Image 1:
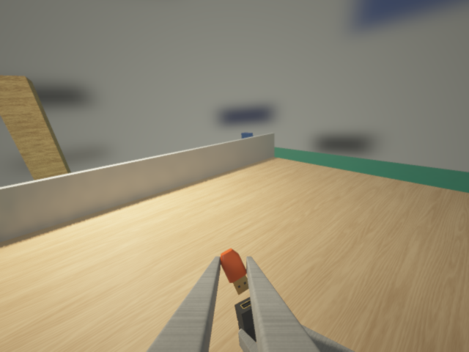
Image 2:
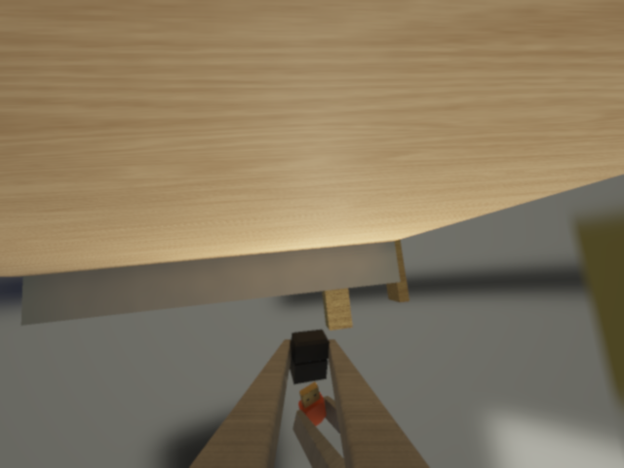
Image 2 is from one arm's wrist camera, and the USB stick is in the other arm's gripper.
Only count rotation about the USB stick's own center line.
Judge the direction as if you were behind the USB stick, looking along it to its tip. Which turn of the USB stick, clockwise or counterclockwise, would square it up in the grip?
Clockwise

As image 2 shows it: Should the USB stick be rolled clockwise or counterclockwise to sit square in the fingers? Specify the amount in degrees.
Counterclockwise, 12°

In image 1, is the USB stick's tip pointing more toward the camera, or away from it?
Away

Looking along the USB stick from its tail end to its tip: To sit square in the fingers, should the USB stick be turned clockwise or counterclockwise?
Clockwise

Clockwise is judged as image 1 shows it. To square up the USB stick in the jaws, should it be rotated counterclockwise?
No
